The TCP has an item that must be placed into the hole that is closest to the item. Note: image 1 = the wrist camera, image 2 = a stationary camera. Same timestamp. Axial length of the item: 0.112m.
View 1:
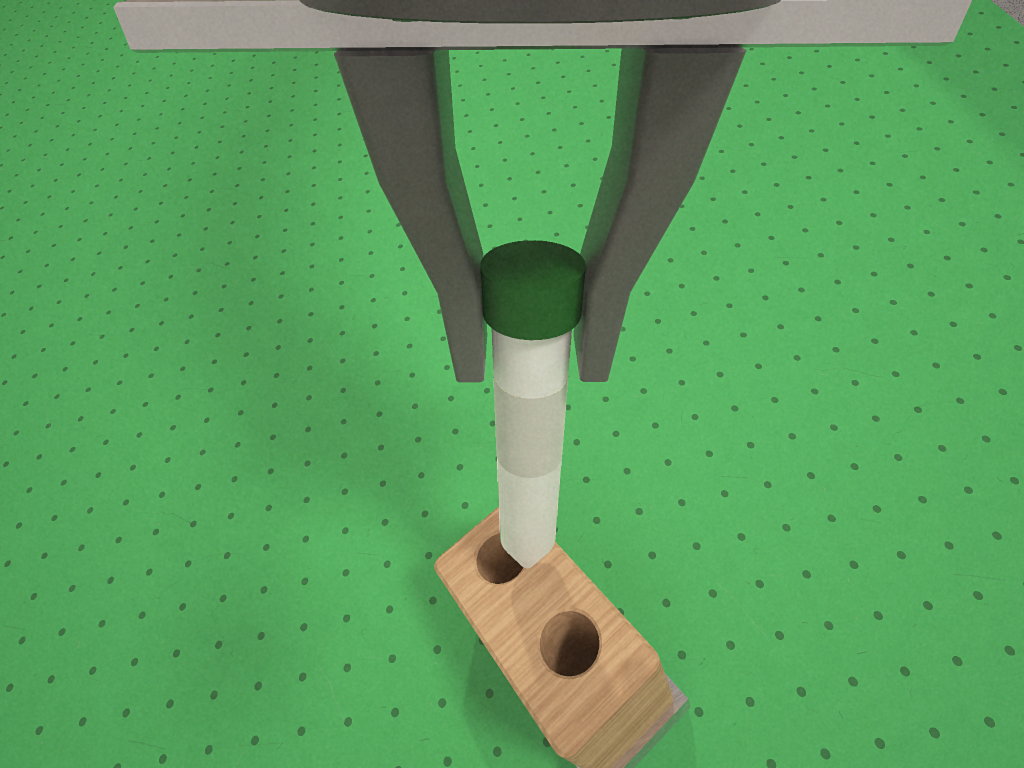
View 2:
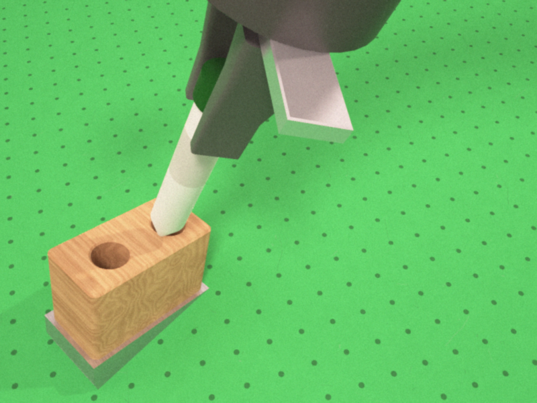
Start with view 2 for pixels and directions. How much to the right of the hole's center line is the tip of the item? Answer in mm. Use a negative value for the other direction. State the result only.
-3.2
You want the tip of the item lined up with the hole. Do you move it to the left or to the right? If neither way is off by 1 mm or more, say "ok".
Right
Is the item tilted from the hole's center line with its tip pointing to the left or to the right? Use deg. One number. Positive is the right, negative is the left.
-10
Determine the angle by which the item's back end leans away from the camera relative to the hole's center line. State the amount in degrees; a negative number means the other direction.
-16
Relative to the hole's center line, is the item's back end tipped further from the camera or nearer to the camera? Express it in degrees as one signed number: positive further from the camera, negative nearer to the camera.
-16
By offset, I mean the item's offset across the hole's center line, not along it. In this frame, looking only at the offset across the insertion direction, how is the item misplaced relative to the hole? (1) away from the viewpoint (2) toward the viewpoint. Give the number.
2
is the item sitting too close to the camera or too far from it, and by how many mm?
too close to the camera, 11.0 mm
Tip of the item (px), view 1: [527, 562]
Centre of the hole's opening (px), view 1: [500, 556]
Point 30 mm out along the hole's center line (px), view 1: [470, 517]
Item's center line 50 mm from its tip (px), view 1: [529, 465]
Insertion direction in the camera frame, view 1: [0.30, 0.63, 0.71]
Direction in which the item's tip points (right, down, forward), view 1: [0.01, 0.76, 0.65]
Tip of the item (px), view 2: [161, 232]
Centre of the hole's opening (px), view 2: [168, 222]
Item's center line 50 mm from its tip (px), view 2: [185, 178]
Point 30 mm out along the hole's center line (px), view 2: [172, 179]
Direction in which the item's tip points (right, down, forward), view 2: [-0.38, 0.54, 0.76]
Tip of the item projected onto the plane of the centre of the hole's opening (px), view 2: [161, 236]
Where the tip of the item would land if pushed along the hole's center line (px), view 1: [529, 565]
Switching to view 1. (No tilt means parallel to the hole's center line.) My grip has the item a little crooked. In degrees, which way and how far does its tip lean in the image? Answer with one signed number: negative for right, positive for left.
17°
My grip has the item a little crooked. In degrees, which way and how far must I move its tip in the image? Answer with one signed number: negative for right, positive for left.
-17°
